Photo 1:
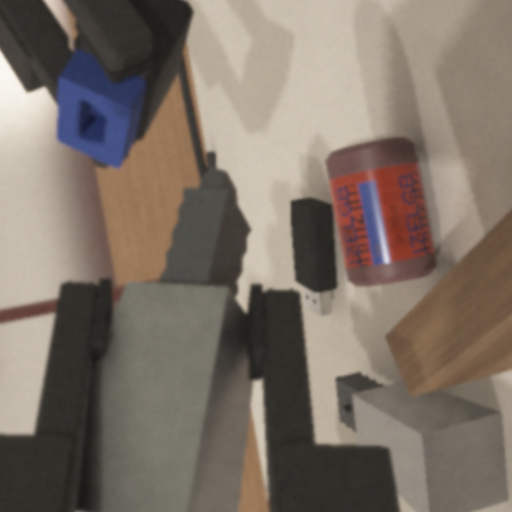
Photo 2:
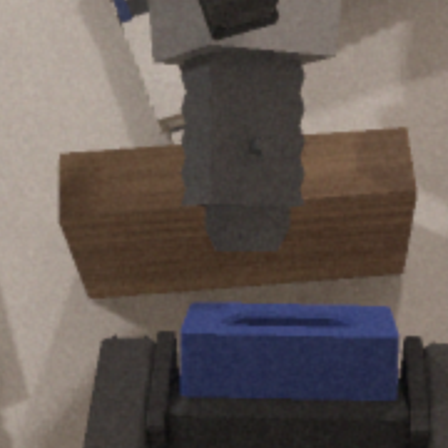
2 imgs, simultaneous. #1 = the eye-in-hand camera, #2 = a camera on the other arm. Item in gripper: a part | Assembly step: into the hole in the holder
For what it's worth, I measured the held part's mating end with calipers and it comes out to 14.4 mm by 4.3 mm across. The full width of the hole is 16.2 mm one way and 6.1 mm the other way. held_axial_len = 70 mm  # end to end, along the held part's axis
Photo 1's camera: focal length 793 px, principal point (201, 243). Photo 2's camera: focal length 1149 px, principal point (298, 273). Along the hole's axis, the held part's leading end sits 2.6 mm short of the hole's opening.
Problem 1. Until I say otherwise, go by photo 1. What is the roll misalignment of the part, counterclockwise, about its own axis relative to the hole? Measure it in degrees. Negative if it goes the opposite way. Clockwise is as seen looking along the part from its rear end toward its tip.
30
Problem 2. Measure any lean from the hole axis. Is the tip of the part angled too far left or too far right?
Too far left
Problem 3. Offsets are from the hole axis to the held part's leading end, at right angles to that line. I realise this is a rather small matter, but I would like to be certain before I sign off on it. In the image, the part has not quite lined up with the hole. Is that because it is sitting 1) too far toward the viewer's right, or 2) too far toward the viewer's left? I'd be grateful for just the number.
1
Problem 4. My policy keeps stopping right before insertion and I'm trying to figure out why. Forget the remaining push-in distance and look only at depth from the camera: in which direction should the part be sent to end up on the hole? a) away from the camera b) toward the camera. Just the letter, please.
a
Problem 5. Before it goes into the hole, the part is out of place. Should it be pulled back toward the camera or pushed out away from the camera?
Pushed out
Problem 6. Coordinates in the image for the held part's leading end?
(225, 181)
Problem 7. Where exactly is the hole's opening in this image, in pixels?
(91, 126)
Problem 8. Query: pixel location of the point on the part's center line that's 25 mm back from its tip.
(199, 289)
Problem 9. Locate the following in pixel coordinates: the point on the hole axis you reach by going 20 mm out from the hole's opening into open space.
(48, 199)
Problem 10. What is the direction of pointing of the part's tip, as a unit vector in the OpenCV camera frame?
[0.21, -0.88, 0.43]
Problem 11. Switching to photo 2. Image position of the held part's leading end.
(242, 250)
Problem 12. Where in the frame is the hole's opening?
(290, 319)
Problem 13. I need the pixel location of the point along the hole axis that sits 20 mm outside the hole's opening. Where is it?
(293, 159)
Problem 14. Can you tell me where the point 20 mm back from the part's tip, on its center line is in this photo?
(242, 118)
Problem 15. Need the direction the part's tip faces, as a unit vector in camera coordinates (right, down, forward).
[0.00, 1.00, 0.03]
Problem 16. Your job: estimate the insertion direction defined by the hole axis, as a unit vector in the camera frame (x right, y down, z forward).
[-0.02, 0.98, 0.21]
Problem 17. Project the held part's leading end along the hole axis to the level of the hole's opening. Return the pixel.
(242, 267)
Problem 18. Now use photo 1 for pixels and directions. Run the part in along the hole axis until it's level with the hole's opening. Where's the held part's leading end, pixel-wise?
(229, 171)
